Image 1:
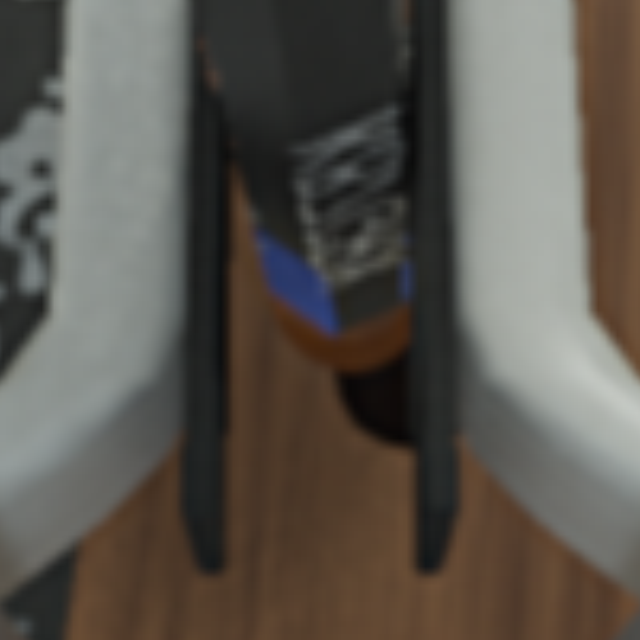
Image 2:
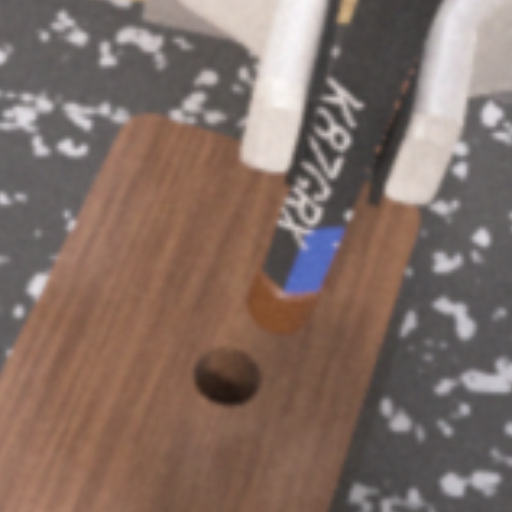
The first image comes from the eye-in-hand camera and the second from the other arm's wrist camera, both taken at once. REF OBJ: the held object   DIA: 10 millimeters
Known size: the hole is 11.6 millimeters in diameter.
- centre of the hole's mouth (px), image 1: [410, 372]
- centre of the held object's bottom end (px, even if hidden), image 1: [349, 298]
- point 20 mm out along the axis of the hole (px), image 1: [421, 299]
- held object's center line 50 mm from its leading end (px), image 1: [309, 38]
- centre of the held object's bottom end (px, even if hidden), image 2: [277, 310]
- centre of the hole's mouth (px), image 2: [227, 376]
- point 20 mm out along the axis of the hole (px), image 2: [244, 309]
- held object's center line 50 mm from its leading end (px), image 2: [373, 64]
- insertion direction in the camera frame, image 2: [-0.06, 0.45, 0.89]
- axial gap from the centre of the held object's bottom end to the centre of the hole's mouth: 21.2 mm
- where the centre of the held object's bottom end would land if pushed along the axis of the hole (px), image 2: [255, 381]
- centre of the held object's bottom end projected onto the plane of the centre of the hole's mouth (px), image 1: [346, 376]
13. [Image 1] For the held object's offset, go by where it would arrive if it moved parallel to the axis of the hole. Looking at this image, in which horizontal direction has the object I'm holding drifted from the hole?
To the left.
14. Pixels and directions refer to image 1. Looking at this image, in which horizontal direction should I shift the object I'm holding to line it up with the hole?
To the right.
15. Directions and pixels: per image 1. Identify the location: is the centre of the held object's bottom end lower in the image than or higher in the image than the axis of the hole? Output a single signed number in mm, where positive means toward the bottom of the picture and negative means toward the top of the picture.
0.3
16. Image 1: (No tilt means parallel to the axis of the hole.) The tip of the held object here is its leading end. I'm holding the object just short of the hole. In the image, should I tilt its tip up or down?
Down
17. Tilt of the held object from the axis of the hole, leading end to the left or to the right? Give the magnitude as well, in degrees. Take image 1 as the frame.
right, 3°
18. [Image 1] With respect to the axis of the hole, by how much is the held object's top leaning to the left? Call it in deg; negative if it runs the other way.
3
